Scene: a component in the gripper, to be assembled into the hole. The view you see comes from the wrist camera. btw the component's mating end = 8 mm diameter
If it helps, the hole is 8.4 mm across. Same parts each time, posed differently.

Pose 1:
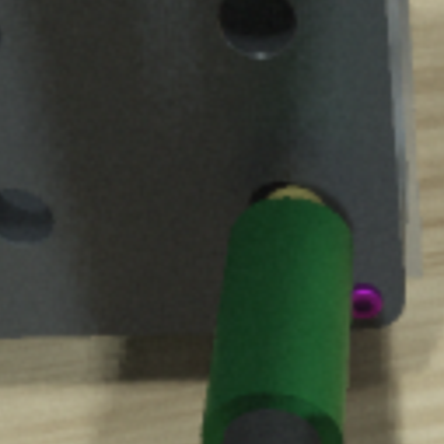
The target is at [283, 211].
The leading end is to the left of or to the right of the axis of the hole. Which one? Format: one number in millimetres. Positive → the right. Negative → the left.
1.5
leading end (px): [295, 212]
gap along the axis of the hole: 0.2 mm

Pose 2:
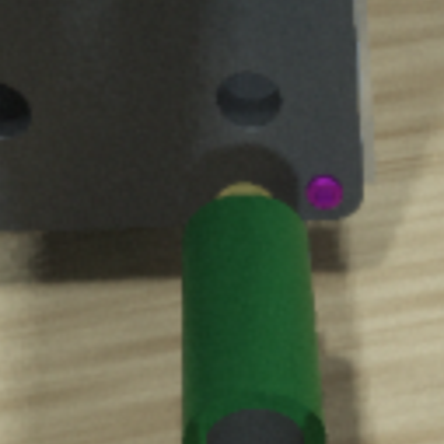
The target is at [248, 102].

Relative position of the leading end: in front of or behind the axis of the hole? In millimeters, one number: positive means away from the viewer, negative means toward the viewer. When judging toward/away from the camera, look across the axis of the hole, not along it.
1.7

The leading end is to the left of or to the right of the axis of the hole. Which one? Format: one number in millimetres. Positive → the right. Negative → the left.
0.3
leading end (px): [244, 208]
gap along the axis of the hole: 20.3 mm

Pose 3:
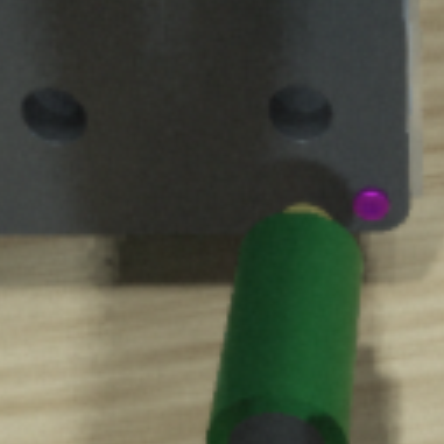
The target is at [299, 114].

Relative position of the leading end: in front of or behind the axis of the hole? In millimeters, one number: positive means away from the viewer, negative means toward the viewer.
2.1

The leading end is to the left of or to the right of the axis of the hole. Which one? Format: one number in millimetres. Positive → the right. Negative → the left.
2.1
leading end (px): [305, 230]
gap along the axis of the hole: 21.6 mm

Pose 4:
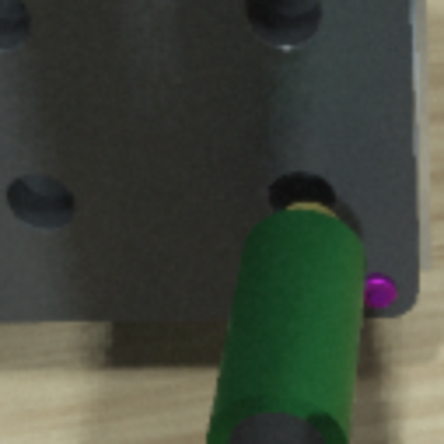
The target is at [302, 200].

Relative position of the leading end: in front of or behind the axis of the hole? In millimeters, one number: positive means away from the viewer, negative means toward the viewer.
1.0

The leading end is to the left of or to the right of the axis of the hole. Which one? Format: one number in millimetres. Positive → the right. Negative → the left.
1.2
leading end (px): [309, 227]
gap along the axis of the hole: 3.8 mm

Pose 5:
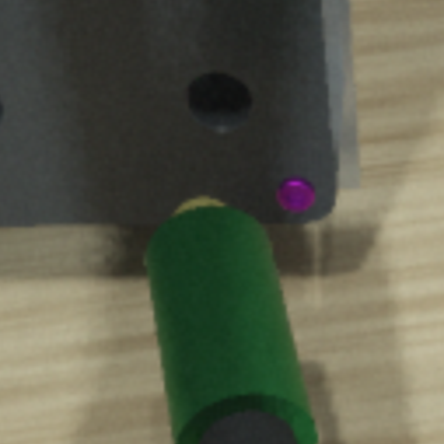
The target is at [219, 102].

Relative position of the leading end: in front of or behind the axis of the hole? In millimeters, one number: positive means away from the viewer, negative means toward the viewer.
3.6
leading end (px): [202, 223]
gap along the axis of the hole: 20.9 mm

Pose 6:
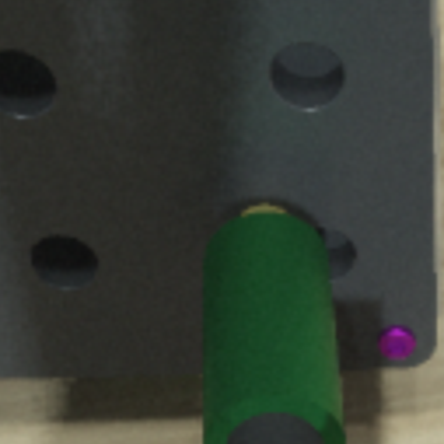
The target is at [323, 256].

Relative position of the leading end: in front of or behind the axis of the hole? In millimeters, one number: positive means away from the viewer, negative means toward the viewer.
-3.7

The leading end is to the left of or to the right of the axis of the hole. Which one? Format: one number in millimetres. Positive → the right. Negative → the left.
-7.5
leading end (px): [265, 230]
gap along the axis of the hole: 0.5 mm

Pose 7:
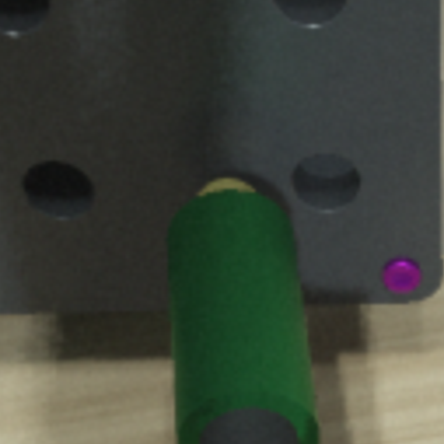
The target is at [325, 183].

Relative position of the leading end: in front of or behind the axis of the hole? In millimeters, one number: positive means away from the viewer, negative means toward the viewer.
2.5

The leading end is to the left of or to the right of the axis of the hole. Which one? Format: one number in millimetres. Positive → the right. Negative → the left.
-11.9
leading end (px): [227, 203]
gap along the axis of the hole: 2.6 mm
